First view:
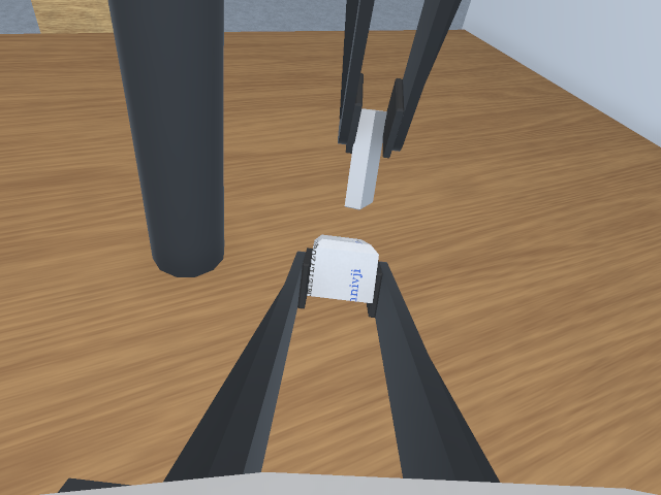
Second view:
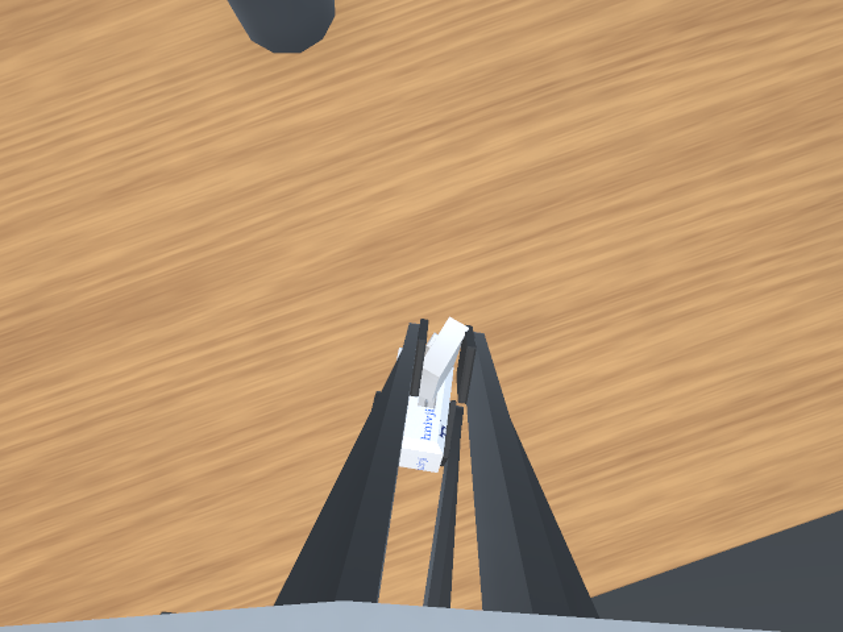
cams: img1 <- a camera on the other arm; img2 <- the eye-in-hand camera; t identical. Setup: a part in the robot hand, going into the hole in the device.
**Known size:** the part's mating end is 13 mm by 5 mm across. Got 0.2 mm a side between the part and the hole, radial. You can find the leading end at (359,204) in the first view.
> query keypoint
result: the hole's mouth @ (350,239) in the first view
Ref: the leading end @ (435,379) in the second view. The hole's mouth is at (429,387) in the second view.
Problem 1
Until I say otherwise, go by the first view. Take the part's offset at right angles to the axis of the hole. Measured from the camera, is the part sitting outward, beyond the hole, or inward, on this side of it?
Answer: Inward

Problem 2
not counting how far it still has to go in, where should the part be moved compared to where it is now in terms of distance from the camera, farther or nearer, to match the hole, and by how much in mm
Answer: farther, 3 mm

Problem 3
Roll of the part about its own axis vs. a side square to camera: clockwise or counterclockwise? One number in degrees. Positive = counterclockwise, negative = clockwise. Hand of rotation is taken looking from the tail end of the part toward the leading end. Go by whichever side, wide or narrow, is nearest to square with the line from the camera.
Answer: -17

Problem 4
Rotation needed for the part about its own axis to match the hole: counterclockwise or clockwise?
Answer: Counterclockwise

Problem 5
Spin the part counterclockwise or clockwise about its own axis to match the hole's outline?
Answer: Counterclockwise

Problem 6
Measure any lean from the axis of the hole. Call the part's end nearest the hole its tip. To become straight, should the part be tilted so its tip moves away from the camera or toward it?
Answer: It should be tilted so its tip moves toward the camera.

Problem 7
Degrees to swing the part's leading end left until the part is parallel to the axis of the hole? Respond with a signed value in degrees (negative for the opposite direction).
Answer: -1

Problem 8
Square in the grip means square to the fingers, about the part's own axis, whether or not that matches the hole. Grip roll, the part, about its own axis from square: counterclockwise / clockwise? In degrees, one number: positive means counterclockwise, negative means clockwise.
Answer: -23
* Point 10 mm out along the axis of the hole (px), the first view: (354,208)
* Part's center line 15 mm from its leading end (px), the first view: (366,156)
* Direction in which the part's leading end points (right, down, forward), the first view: [-0.13, 0.94, 0.32]
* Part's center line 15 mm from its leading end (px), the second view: (439,363)
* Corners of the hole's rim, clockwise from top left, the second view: (423,368), (440,370), (435,408), (417,405)
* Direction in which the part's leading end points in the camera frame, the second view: [-0.05, 0.38, 0.92]
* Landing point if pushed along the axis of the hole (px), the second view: (431,398)
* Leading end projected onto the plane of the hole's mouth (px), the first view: (354,240)

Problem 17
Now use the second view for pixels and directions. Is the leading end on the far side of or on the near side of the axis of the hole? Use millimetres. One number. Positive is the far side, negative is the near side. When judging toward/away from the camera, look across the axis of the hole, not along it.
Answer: -3

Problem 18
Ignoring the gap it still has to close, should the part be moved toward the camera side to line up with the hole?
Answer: No

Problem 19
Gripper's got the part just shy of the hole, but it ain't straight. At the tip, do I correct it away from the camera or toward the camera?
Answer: Toward

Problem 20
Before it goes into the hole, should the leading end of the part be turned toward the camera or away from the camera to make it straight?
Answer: toward
